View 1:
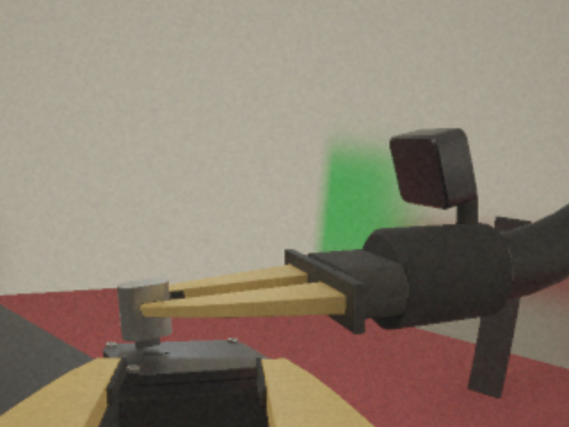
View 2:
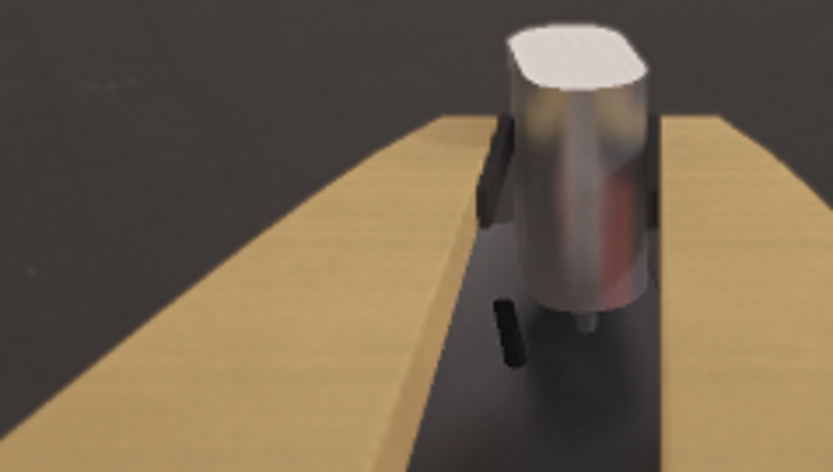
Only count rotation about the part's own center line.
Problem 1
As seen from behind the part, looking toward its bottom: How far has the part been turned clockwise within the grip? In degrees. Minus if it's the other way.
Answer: -13.4
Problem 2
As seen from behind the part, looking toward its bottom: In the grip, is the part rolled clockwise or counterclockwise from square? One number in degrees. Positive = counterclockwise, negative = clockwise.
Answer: 13.4
